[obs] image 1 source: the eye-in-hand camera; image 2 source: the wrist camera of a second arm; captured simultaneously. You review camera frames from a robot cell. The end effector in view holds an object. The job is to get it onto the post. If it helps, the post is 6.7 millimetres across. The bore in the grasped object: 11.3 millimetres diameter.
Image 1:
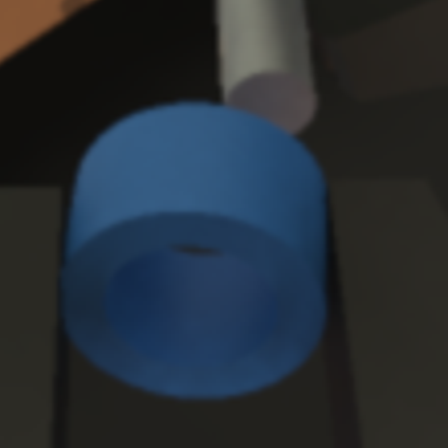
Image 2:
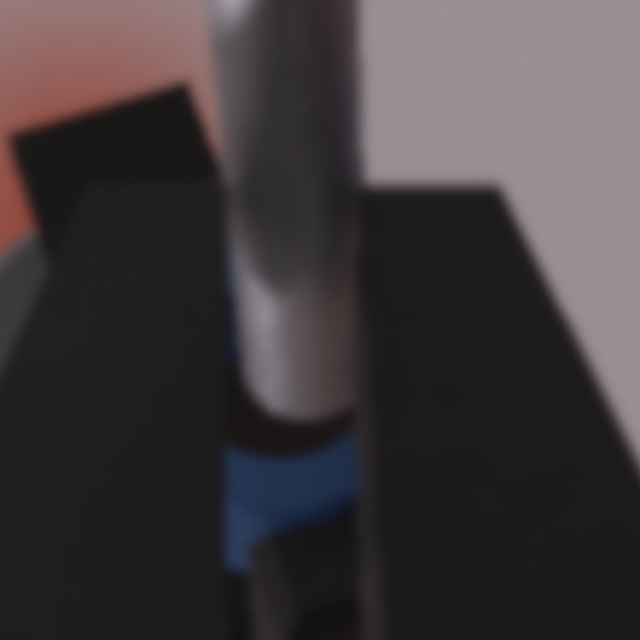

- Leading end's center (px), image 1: (202, 197)
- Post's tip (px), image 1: (269, 106)
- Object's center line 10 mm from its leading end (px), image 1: (191, 302)
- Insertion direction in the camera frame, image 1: [-0.03, -0.63, 0.78]
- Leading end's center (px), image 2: (279, 366)
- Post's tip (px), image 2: (307, 361)
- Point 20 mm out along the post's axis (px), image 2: (319, 524)
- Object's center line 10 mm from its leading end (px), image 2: (280, 432)
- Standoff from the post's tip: 0.97 cm
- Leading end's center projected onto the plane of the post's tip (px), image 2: (272, 280)
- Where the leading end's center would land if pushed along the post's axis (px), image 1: (197, 105)

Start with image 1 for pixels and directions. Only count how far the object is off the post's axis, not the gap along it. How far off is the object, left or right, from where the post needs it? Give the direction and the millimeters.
5.3 mm left

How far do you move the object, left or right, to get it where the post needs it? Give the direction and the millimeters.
5.3 mm right

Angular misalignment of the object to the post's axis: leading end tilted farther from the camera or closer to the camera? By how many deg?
Farther, 1°

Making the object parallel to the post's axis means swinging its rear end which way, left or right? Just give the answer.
Right

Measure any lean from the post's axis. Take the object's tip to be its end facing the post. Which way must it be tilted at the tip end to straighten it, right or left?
left

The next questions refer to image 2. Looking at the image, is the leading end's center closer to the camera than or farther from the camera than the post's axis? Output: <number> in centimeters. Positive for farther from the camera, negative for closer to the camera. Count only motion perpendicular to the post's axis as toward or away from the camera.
0.51

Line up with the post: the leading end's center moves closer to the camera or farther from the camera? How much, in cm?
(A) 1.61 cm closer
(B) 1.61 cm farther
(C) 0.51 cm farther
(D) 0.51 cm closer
D

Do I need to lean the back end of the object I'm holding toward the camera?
Yes.

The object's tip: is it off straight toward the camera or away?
Toward, by 6°.
